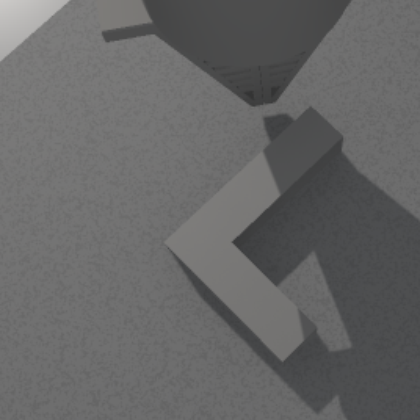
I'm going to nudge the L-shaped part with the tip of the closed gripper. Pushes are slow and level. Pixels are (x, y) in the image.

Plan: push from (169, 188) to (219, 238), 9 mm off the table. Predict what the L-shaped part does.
It slides, and turns counterclockwise by about 15° (seen from above).
